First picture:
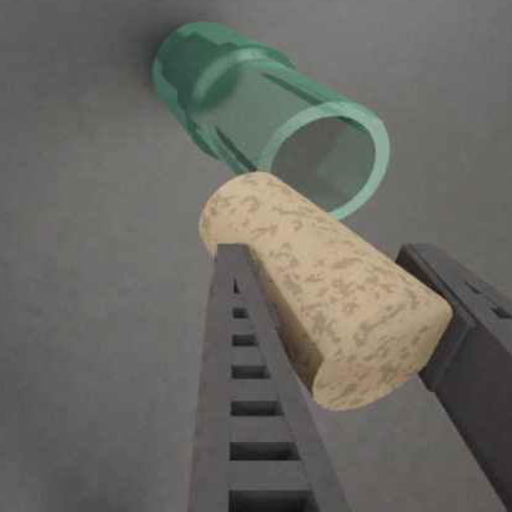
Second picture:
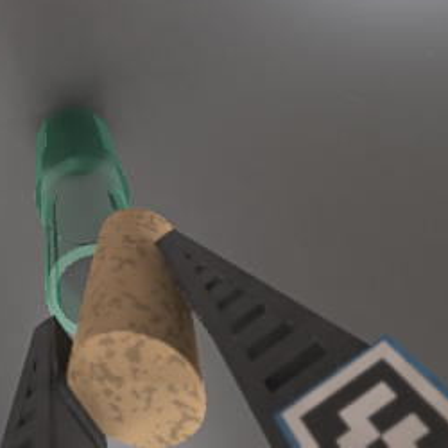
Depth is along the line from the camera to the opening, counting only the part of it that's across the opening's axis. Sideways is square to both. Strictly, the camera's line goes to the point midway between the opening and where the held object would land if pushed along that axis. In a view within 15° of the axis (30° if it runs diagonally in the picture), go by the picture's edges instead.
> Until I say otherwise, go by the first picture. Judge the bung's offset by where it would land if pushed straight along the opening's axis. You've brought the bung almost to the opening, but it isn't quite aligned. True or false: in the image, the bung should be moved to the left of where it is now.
False

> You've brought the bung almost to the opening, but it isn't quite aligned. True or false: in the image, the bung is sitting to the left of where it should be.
True

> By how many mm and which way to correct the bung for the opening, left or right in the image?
20 mm right

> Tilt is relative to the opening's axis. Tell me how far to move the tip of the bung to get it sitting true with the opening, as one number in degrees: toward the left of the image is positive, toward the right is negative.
-4°

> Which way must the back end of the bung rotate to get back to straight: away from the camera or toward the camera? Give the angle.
Toward the camera, 13°

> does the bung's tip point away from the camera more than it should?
no
